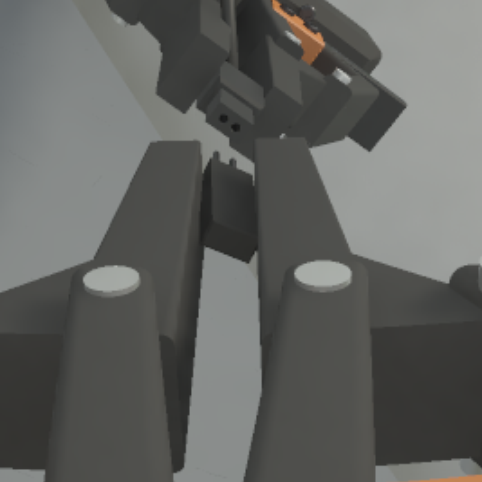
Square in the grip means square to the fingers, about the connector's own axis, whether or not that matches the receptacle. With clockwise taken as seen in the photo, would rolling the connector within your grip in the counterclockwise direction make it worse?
No
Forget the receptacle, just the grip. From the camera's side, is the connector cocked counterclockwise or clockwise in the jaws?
clockwise
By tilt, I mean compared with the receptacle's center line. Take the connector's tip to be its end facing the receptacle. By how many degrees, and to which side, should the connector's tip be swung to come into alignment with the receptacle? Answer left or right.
2.5 degrees, right
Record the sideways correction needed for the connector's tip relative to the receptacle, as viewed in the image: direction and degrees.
Right, 2.5°
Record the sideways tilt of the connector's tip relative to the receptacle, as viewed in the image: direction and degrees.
Left, 2.5°
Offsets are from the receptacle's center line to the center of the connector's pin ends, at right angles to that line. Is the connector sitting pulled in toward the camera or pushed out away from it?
Pulled in toward the camera, 1 mm.
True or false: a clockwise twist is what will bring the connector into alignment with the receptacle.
True
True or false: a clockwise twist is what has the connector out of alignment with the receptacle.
False
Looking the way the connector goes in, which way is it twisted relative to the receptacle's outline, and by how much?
Counterclockwise, 11.5°
